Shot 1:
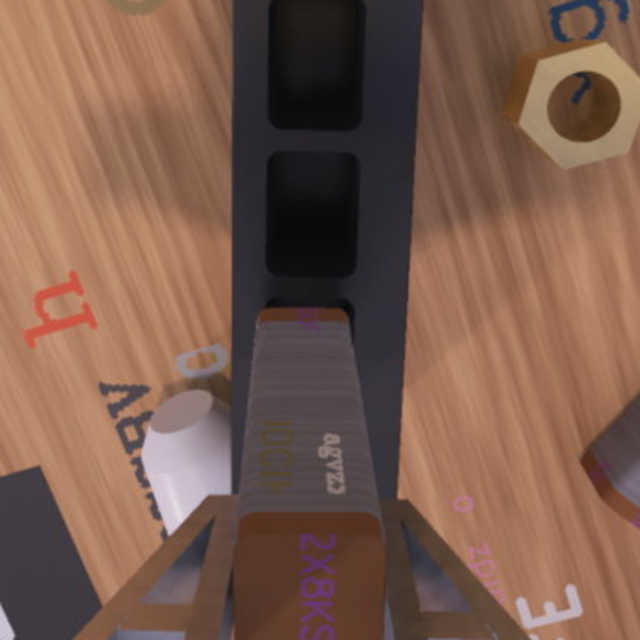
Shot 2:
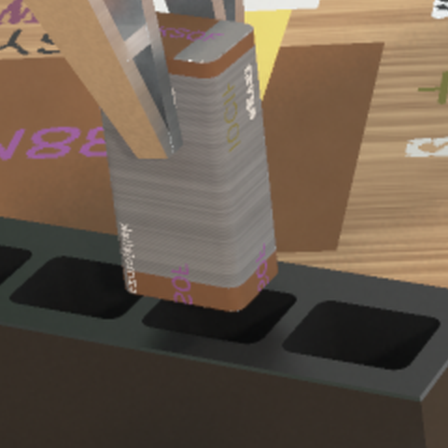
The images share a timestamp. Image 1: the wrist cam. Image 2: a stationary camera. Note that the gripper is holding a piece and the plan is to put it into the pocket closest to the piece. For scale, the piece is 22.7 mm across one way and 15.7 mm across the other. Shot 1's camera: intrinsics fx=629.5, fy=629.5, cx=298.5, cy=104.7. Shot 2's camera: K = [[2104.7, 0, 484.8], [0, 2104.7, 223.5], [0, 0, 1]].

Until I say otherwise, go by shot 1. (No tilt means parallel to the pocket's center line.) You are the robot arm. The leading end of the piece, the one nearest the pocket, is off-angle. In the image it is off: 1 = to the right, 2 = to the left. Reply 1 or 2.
2
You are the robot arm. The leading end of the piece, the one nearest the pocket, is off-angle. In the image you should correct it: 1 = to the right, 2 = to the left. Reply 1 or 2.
1
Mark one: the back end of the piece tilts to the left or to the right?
right
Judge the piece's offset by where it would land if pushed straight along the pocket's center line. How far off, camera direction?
1.7 mm too close to the camera.
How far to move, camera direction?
1.7 mm away from the camera.
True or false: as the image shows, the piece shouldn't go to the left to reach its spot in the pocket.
True
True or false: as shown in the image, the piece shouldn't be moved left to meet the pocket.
True
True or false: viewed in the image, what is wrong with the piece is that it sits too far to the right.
False
